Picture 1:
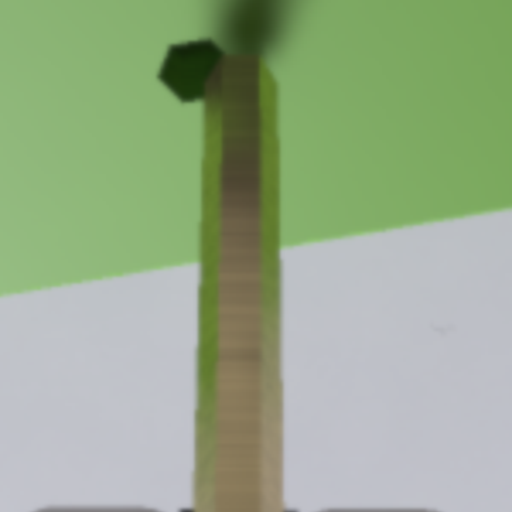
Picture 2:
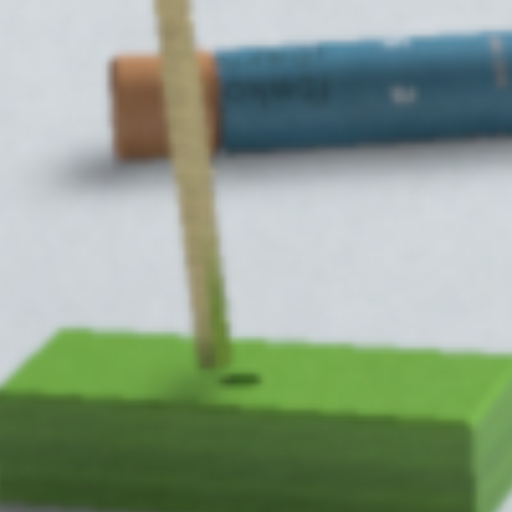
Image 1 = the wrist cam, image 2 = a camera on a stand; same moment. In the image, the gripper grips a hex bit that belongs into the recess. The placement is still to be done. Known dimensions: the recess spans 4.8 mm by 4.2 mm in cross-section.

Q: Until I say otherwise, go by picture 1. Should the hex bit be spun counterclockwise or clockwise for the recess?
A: Counterclockwise
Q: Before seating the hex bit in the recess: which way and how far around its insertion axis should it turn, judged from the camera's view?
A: counterclockwise 11°
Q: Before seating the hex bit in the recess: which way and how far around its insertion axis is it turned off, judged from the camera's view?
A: clockwise 11°
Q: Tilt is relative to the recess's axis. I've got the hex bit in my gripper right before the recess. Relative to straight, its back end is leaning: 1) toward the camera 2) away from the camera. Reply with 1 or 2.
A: 1
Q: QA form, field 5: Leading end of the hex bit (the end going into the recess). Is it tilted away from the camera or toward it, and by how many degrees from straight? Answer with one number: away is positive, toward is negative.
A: 9°
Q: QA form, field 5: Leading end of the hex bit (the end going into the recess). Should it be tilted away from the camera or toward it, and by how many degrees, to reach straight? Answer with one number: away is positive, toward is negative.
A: -9°
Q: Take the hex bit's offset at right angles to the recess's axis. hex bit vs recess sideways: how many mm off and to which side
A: 3 mm, right
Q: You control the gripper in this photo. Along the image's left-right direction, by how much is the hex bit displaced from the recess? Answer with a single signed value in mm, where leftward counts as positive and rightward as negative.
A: -3 mm
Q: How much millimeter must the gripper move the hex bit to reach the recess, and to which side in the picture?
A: 3 mm to the left
